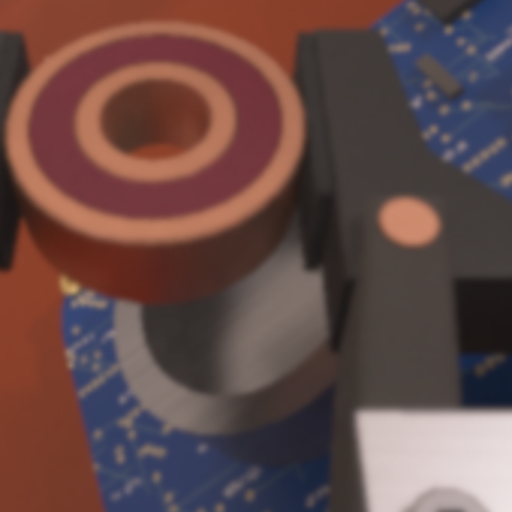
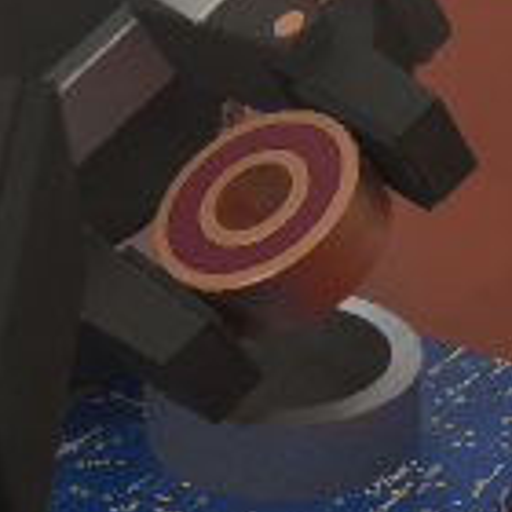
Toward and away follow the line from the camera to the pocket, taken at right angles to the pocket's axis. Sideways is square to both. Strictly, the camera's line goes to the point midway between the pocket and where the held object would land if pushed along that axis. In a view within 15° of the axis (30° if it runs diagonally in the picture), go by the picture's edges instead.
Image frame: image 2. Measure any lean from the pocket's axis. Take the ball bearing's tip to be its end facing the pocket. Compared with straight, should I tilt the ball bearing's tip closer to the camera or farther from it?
Closer to the camera.

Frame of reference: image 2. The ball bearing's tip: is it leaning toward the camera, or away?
away

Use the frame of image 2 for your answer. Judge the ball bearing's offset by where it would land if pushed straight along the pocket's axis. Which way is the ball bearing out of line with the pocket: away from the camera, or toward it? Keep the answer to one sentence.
It is out of line toward the camera.

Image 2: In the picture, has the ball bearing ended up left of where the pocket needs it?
No

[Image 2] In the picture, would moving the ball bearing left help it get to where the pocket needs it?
Yes

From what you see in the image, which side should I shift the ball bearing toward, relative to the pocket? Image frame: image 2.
The left

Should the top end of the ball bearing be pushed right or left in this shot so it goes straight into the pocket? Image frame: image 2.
Right.
